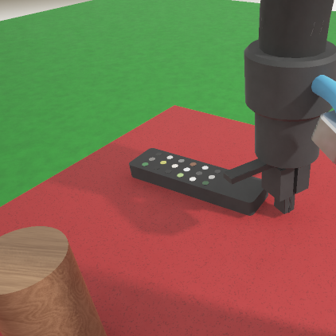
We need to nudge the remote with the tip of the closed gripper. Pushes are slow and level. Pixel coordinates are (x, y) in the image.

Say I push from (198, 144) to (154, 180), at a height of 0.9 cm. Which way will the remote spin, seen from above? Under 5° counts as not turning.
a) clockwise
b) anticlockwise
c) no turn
b
